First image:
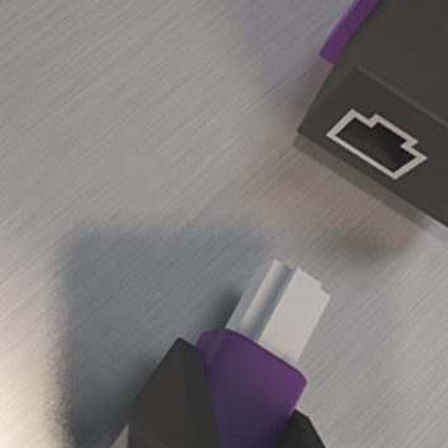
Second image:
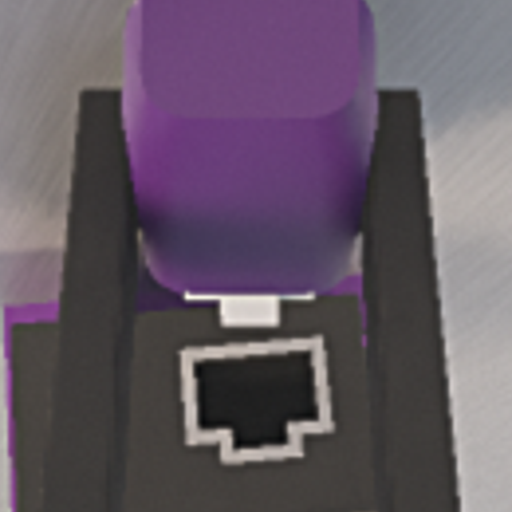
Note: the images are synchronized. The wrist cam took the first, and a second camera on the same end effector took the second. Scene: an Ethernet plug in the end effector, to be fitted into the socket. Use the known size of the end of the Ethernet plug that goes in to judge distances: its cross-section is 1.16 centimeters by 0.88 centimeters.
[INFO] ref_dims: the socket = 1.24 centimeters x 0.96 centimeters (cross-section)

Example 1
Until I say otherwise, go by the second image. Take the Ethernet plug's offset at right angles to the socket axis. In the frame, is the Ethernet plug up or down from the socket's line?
It's up from the line in the frame.
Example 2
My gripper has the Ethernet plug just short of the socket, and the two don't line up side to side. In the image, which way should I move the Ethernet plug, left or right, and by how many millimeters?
Right, 0.6 mm
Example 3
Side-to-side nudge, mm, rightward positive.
0.6 mm
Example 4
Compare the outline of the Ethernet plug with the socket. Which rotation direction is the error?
Clockwise
